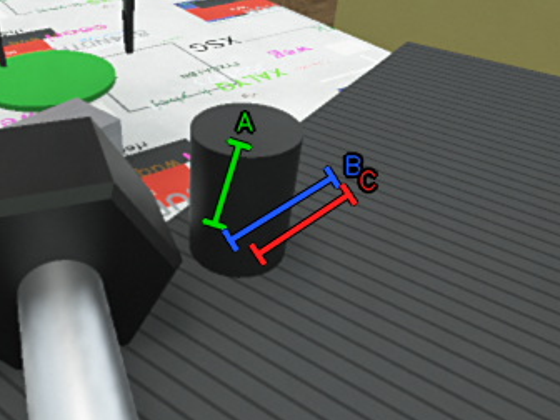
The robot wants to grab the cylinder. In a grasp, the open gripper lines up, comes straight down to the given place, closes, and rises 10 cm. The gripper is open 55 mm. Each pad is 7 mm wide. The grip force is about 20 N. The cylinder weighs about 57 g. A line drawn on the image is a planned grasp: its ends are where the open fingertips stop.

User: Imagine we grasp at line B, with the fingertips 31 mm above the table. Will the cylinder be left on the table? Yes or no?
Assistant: Yes
